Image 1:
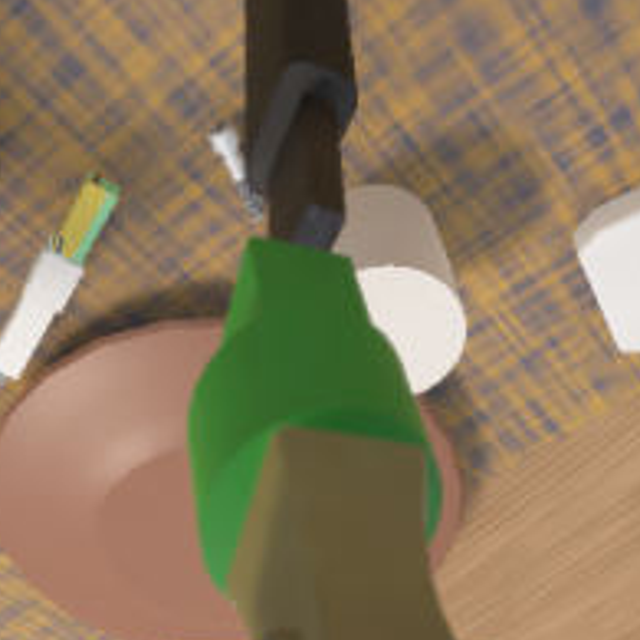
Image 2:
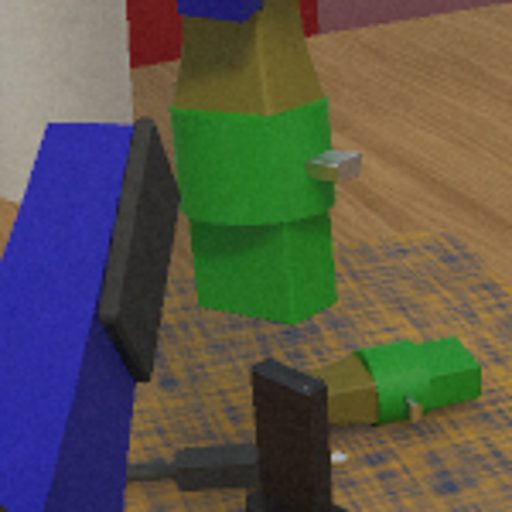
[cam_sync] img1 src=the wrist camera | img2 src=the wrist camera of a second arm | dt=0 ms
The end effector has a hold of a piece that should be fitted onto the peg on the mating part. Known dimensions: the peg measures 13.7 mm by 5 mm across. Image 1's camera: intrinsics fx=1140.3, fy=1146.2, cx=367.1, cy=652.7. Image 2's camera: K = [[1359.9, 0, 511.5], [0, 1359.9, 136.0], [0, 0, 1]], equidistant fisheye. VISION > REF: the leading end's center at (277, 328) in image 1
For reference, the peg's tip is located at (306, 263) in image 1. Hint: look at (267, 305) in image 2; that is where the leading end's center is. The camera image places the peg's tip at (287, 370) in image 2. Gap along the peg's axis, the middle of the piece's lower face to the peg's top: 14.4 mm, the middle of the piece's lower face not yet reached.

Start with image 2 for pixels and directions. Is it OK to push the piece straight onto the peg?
No. Tilt the piece's back end 2° right and 8° towards the camera, pivoting on its leading end. Roll it 6° clockwise, as seen from its back end. Shift the piece 2.7 mm right and 3.0 mm away from the camera. Then push it straight on.
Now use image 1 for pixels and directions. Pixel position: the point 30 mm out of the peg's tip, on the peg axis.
(315, 430)
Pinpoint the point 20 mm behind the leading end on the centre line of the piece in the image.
(301, 435)
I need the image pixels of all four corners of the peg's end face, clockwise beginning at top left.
(311, 213), (343, 225), (302, 309), (272, 298)
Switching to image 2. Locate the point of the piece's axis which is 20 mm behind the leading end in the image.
(255, 187)
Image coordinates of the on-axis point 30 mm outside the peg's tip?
(278, 209)
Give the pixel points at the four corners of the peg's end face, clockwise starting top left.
(252, 363), (269, 354), (323, 378), (306, 387)
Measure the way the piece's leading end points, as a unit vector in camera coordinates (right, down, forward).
[0.04, 0.97, 0.23]
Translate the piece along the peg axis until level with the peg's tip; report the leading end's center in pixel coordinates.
(272, 380)
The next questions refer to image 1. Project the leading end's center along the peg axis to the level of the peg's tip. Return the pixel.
(275, 253)
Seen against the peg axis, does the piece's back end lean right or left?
right
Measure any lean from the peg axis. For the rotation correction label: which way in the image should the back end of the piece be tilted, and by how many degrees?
Left, 6°
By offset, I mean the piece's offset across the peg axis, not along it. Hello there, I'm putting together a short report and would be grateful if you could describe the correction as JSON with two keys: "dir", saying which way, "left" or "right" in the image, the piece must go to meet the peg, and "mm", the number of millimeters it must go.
{"dir": "right", "mm": 3.8}
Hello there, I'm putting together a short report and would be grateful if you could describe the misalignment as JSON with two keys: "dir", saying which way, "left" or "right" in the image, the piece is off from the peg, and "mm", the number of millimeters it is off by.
{"dir": "left", "mm": 3.8}
